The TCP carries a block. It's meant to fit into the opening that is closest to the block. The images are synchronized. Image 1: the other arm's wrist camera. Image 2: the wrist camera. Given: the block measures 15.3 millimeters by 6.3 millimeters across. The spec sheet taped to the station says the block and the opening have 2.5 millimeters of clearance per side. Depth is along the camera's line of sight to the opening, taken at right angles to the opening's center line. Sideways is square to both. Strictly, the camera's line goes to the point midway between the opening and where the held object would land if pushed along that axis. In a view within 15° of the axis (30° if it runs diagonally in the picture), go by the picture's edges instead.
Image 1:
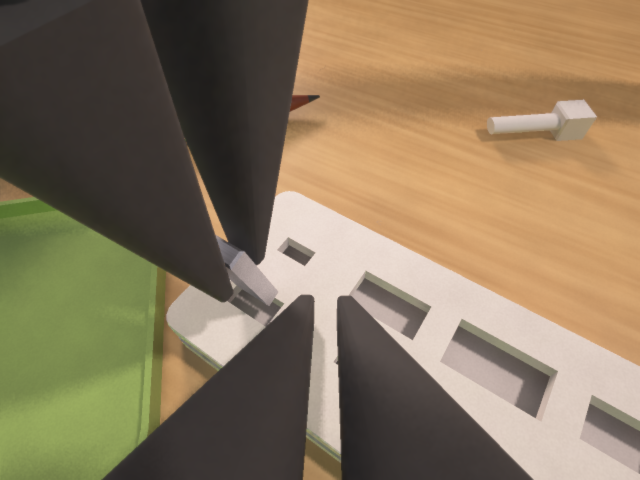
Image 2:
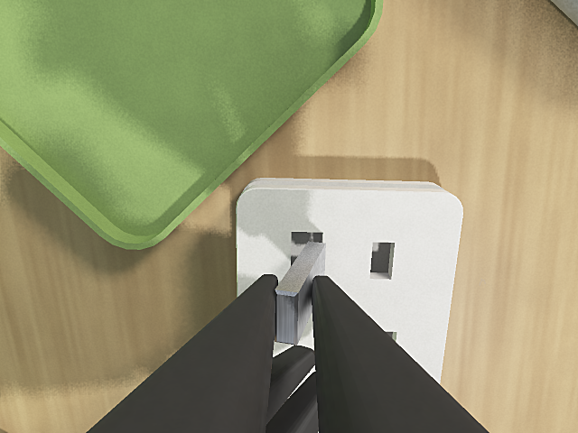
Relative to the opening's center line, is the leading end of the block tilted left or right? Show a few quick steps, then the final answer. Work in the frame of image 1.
Leading end at (258, 289)
30 mm back along its center line: (230, 261)
If it were straight, that would be at (245, 244)
The difference has a component of 18.7 px left
At about 3.27 px/mm, that's 18.7 / 3.27 = 5.7 mm
Its back end leans asin(5.7 / 30) = 11° that way, so its leading end points right
Answer: Right

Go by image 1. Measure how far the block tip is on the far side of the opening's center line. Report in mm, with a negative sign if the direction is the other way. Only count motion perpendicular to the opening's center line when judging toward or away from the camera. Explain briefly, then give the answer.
Image 1: leading end at (258, 289), opening at (254, 301)
Image 2: leading end at (316, 262), opening at (306, 258)
Let g be the gap along the axis, d the offset away from image 1's camera, and s the offset to the right in image 1
s ≈ 2.8 mm
In image 1 it looks 3.6 mm out along the axis: 0.47 g + 0.88 d - 0.02 s = 3.6
In image 2 it looks 1.3 mm out along the axis: 0.36 g - 0.72 d + 0.6 s = 1.3
Solving: g = 3.5 mm, d = 2.3 mm
Answer: 2.3

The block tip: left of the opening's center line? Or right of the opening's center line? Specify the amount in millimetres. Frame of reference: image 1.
2.8 mm right

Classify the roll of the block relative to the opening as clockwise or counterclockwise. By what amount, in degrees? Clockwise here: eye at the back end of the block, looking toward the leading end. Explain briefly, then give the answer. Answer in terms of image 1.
Across its leading end, its midline runs from (254, 294) to (261, 284)
Matched to the opening, that would run from (254, 294) to (261, 284)
So it's rolled about 0°
Answer: 0°

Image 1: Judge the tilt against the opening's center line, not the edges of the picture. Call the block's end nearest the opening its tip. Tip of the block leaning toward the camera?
No
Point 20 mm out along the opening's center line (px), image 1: (245, 274)
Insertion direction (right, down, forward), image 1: [0.01, 0.57, 0.82]
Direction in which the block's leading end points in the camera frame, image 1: [0.14, 0.40, 0.91]
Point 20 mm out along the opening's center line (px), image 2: (307, 282)
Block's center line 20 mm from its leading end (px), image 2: (304, 285)
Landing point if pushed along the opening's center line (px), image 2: (316, 258)
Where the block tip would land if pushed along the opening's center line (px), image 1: (259, 293)
